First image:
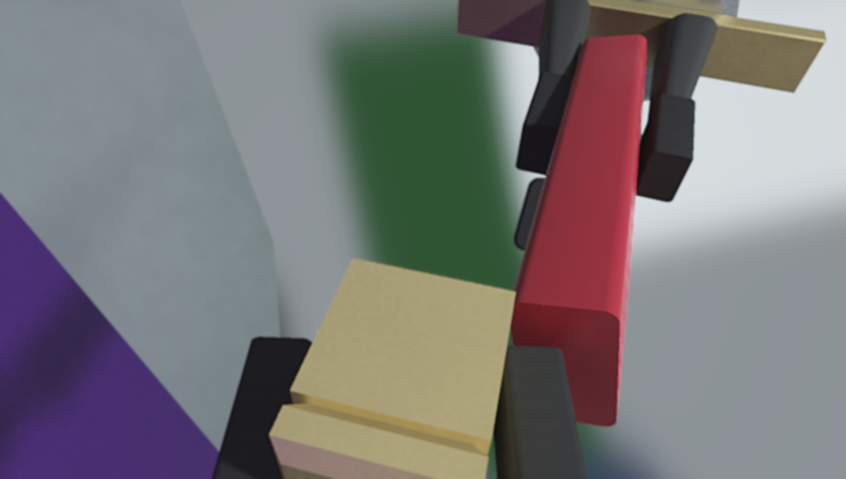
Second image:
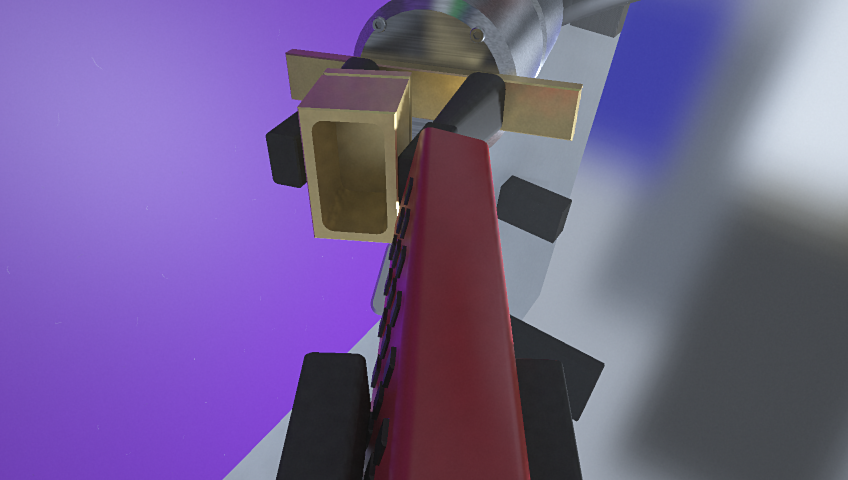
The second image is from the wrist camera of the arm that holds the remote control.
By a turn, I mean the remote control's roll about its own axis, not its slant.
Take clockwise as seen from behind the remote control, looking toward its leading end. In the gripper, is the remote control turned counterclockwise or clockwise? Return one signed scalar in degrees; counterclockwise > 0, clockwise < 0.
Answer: -14

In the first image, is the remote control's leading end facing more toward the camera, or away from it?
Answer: toward
